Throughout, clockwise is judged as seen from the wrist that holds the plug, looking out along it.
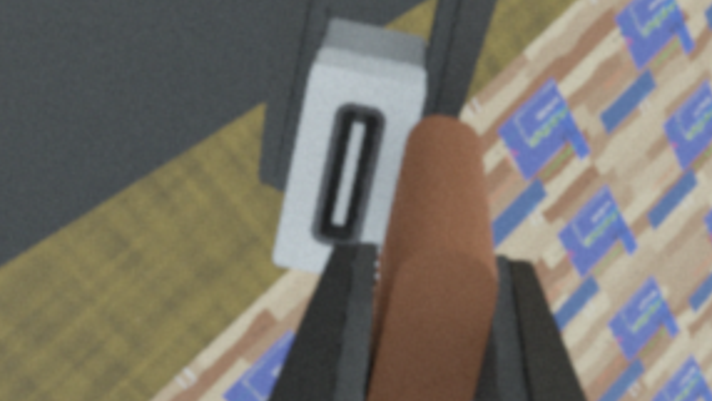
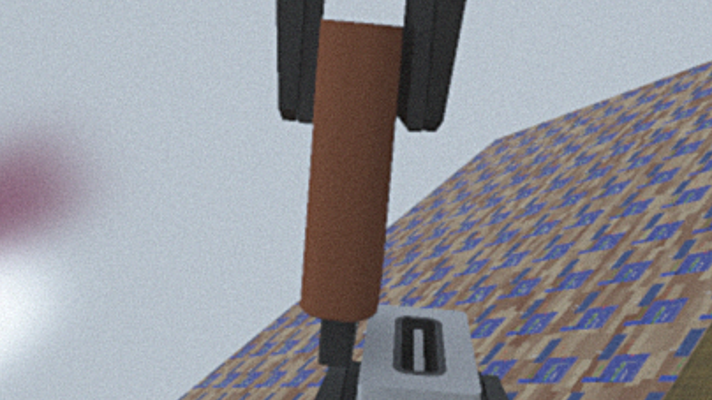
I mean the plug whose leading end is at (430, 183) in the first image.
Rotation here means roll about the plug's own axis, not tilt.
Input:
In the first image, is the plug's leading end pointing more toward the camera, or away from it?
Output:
away
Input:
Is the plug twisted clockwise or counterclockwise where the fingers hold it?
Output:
clockwise
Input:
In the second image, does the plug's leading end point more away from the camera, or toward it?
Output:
away
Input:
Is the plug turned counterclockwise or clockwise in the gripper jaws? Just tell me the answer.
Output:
clockwise
